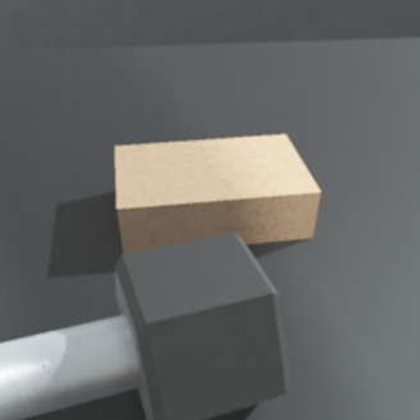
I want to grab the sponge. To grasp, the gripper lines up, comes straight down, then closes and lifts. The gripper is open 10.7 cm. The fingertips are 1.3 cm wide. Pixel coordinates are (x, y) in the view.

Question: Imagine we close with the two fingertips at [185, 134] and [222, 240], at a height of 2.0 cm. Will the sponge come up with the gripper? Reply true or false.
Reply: true
